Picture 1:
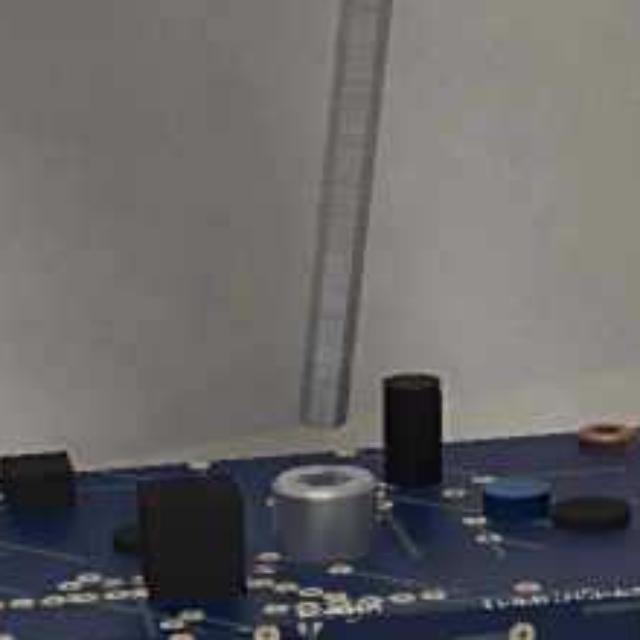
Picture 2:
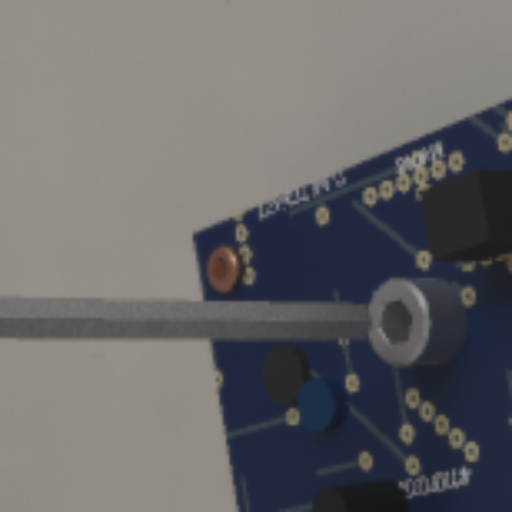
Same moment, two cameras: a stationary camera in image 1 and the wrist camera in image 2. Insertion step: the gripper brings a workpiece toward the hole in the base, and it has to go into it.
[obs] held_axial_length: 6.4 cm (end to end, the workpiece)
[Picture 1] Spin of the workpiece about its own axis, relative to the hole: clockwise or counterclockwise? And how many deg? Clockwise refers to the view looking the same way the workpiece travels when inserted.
13° clockwise

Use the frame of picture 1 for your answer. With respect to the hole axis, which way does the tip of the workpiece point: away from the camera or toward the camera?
away
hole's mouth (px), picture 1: (324, 478)
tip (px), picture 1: (321, 423)
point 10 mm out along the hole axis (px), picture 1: (321, 353)
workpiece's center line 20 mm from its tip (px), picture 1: (348, 169)
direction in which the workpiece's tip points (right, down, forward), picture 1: [-0.08, 0.91, 0.41]
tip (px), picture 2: (362, 322)
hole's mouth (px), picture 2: (395, 322)
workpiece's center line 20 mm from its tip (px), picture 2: (177, 319)
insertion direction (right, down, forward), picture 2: [0.68, -0.02, 0.73]
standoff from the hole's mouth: 4.5 mm
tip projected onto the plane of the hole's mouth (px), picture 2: (395, 320)
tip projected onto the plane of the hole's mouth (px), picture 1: (323, 478)
